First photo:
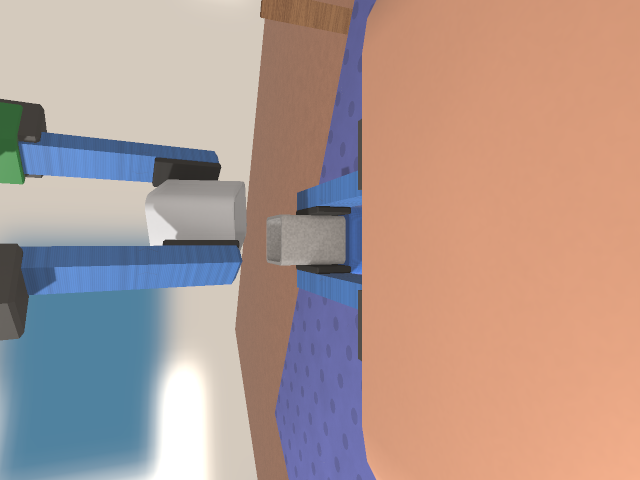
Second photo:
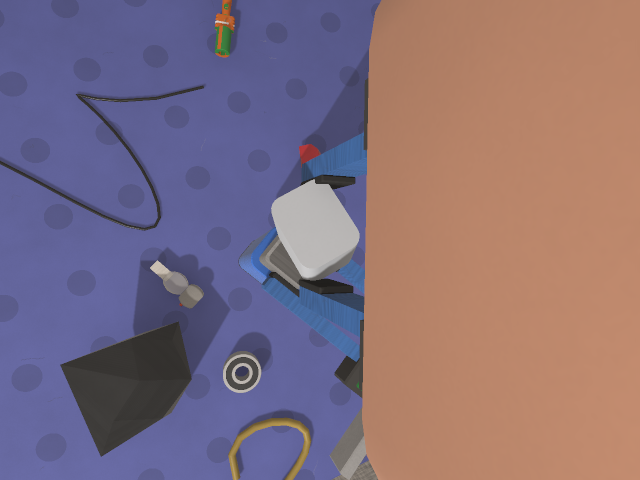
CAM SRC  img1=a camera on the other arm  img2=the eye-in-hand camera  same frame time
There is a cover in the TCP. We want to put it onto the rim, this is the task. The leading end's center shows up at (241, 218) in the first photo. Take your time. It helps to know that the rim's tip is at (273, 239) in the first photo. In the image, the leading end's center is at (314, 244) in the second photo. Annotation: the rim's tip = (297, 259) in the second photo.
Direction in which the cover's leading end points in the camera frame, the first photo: [1.00, 0.02, 0.05]
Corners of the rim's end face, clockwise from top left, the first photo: (266, 217), (282, 214), (282, 265), (266, 262)
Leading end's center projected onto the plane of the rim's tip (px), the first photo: (273, 218)
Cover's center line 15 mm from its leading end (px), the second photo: (314, 233)
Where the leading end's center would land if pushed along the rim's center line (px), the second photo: (307, 245)
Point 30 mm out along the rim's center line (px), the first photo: (185, 239)
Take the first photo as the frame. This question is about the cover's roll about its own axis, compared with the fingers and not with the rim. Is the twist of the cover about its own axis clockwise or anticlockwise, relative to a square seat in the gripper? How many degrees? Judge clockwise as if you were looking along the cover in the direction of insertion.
31.3 deg anticlockwise
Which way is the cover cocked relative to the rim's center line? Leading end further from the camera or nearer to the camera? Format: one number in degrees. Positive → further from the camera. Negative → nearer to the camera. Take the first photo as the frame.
-18.2
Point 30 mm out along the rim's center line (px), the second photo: (314, 258)
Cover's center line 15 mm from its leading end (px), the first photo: (197, 217)
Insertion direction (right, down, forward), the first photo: [0.93, 0.00, 0.36]
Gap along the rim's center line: 11.6 mm
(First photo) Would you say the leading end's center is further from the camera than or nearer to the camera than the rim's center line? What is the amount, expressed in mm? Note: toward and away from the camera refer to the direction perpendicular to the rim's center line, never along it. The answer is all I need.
0.4 mm further
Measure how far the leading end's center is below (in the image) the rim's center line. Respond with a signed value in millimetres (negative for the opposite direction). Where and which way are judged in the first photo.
-7.6
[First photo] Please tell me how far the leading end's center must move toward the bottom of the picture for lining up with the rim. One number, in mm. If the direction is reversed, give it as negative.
7.6
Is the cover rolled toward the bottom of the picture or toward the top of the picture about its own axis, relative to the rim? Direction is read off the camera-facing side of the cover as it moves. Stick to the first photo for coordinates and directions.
Down
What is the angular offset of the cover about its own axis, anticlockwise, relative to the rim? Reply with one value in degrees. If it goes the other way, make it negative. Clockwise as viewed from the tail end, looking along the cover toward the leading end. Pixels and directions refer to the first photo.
-22.6
